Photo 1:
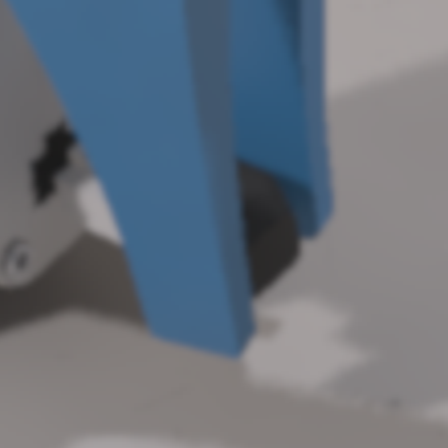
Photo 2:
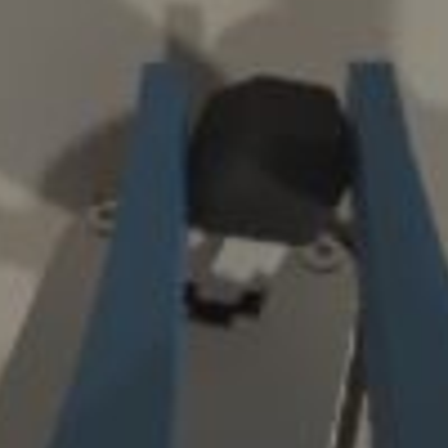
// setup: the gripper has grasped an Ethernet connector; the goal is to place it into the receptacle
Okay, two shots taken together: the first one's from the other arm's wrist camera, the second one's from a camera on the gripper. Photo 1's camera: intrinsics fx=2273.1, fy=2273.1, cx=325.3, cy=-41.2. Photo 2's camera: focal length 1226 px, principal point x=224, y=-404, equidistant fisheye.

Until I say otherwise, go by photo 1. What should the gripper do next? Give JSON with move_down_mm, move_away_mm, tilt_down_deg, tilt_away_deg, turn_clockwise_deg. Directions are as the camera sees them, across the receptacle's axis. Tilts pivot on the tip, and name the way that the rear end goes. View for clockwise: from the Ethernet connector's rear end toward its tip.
{"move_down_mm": 0.0, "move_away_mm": 0.0, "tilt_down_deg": -9, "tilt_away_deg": 12, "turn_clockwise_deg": 12}
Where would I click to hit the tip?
x=89, y=172
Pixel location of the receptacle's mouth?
x=57, y=165
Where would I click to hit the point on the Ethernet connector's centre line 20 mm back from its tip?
x=199, y=223
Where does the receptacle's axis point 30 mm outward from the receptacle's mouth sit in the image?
x=259, y=210
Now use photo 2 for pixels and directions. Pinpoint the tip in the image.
x=216, y=266
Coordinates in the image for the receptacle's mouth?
x=217, y=287
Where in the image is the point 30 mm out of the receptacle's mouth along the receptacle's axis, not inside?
x=216, y=136
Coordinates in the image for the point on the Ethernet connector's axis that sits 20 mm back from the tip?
x=262, y=174
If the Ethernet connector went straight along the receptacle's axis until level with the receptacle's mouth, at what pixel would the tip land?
x=216, y=287
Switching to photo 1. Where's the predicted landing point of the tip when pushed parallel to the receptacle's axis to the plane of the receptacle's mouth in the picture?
x=57, y=165
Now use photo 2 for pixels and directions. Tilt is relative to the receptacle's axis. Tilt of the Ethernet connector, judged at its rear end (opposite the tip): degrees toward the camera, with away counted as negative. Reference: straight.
2°
